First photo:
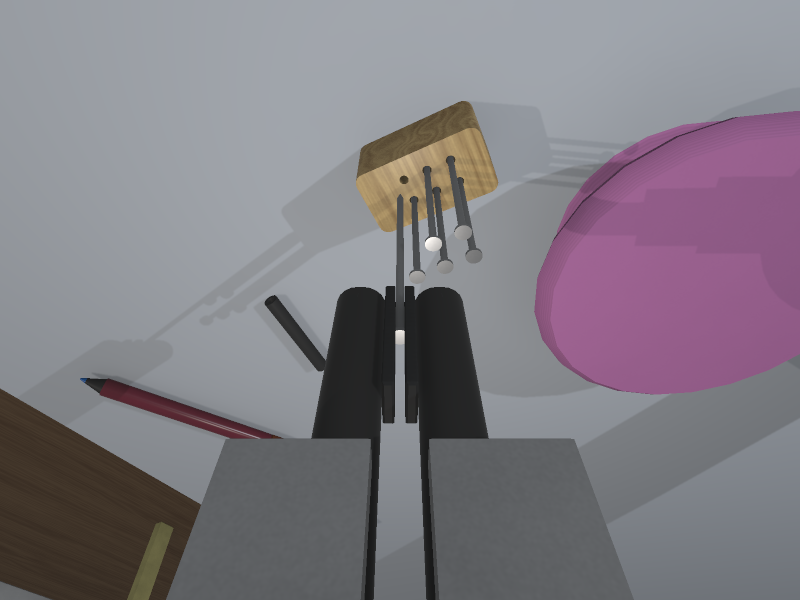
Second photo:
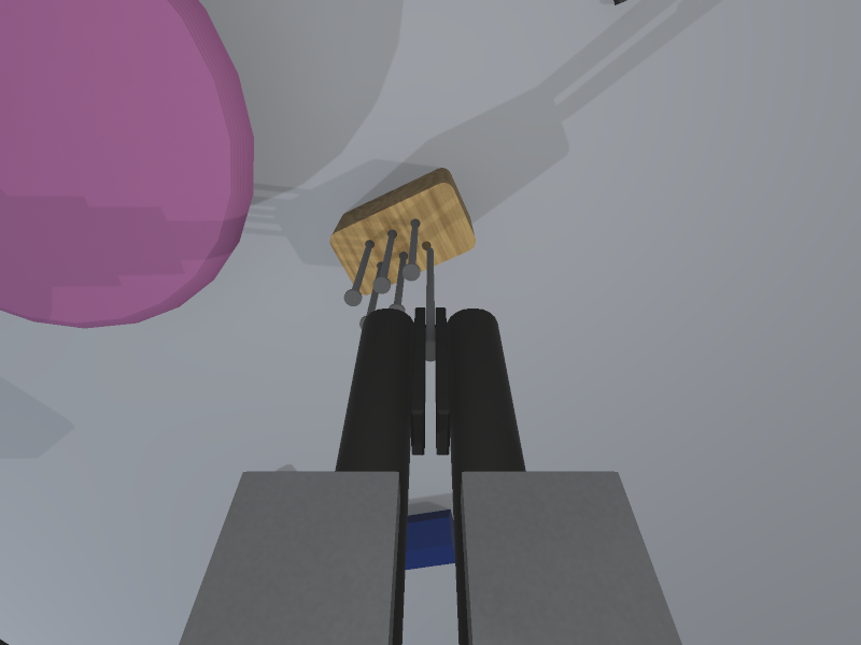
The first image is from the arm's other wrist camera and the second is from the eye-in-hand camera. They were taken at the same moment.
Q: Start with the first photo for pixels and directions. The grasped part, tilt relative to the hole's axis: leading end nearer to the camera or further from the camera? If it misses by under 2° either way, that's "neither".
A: neither
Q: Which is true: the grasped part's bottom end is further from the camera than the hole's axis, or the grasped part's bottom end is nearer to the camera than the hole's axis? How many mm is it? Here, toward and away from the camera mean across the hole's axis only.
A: Further, 2 mm
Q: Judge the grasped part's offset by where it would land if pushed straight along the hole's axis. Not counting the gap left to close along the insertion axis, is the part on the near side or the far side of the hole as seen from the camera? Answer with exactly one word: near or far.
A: far
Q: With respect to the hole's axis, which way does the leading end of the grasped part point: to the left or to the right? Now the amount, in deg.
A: 0°
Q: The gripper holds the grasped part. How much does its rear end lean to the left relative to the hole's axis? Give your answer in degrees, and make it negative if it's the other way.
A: 0
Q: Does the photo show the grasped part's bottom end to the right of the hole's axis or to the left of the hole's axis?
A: Left
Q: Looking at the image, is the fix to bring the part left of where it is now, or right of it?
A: The fix is to bring it right.
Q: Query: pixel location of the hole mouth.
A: (404, 179)
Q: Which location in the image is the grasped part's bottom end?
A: (400, 194)
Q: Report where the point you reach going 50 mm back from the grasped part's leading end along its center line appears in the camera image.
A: (400, 288)
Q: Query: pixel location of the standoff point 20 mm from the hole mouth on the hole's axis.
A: (404, 209)
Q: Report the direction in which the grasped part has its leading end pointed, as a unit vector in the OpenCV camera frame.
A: [0.00, -0.65, 0.76]
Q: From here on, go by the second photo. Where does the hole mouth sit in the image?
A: (426, 245)
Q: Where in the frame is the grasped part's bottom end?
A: (430, 247)
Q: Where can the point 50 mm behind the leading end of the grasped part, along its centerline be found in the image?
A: (430, 315)
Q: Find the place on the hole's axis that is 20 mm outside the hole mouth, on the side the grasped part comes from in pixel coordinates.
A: (426, 267)
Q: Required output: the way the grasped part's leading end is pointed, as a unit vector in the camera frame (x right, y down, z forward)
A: [0.00, -0.45, 0.89]
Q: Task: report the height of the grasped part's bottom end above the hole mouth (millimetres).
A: 7 mm
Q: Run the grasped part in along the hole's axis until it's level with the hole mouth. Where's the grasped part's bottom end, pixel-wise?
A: (430, 241)
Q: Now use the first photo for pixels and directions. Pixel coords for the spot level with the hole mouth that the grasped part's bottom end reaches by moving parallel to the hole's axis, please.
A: (400, 184)
